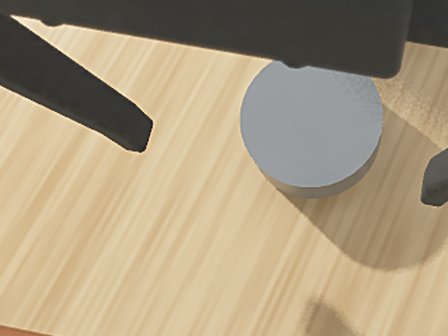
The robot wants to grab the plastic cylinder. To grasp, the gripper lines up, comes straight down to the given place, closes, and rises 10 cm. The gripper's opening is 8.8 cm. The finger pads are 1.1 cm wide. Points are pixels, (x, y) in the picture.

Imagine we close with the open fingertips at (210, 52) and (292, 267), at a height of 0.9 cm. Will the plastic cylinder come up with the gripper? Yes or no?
No
